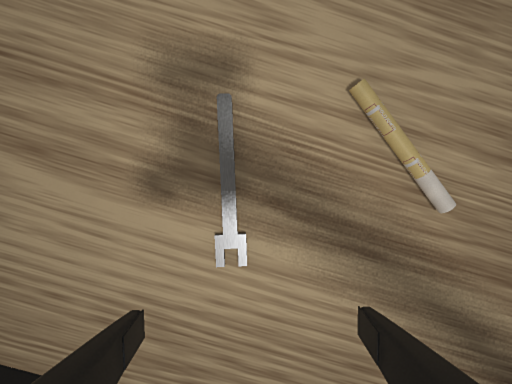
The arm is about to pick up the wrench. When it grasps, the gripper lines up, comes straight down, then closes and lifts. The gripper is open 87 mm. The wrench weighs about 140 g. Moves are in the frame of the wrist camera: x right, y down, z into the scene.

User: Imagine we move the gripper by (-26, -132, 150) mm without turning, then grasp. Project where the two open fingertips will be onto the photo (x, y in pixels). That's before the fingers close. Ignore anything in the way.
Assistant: (176, 104) and (273, 103)

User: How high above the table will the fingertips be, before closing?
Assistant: 3 mm

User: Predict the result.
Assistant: It's held firmly, and lifts cleanly.

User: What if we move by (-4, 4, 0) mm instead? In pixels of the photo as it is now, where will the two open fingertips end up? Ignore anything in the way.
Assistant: (134, 334) and (347, 330)

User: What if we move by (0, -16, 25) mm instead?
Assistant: (163, 267) and (340, 265)

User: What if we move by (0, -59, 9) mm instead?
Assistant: (152, 179) and (350, 177)

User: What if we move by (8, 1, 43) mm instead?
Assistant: (188, 290) and (346, 288)
